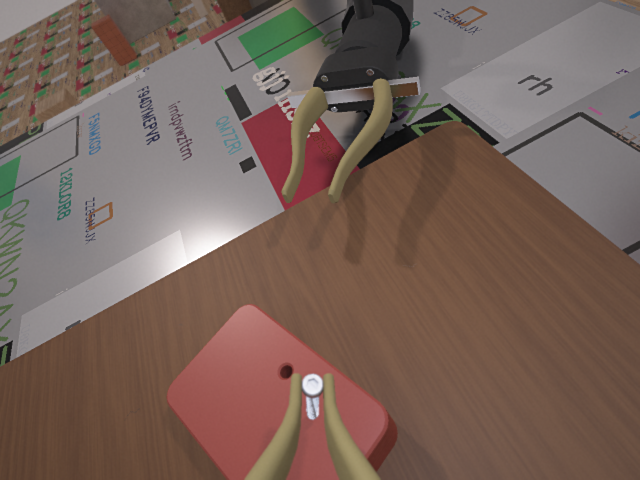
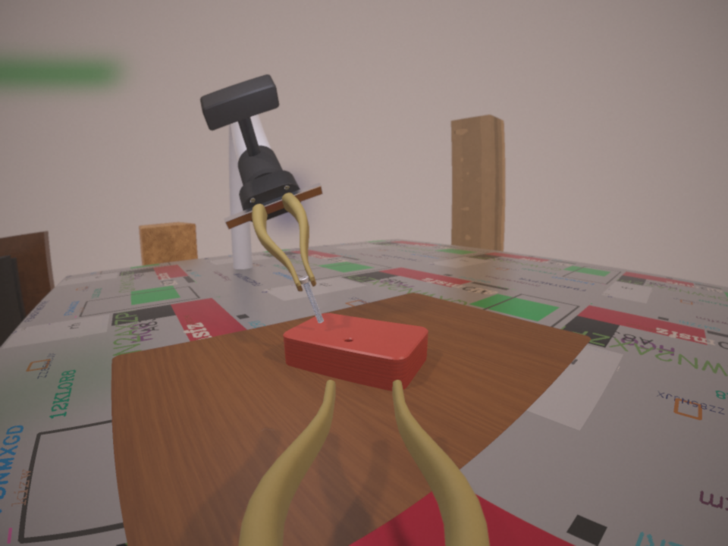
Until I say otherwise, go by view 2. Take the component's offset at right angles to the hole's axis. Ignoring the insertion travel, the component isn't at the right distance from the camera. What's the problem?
It's too far from the camera.
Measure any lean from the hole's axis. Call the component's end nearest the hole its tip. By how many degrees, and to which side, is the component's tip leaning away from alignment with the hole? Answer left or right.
18 degrees, right
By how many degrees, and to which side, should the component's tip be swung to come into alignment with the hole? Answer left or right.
18 degrees, left
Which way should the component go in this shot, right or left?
It should go right.
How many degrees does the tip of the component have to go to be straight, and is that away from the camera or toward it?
4°, toward the camera
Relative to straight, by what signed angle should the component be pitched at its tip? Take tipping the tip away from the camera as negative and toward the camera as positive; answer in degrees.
+4°
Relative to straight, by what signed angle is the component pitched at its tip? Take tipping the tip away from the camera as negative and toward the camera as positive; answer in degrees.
-4°
